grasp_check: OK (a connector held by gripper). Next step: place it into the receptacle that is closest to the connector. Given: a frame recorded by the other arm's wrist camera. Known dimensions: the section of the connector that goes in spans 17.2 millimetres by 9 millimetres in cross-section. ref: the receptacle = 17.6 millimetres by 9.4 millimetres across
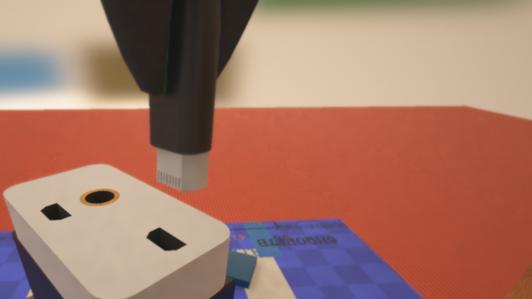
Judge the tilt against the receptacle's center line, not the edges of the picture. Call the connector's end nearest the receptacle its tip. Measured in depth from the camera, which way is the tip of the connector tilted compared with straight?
Toward the camera
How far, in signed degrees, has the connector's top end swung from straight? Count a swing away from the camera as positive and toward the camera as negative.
+5°
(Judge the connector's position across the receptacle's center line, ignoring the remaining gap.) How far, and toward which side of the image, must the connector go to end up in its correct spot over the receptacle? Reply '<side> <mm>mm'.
left 5.7mm
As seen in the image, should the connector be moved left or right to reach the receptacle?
Left
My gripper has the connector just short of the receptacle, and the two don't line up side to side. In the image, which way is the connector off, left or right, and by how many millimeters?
Right, 5.7 mm
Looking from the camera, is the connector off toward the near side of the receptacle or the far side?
Near side
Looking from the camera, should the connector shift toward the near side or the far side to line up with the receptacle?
Far side
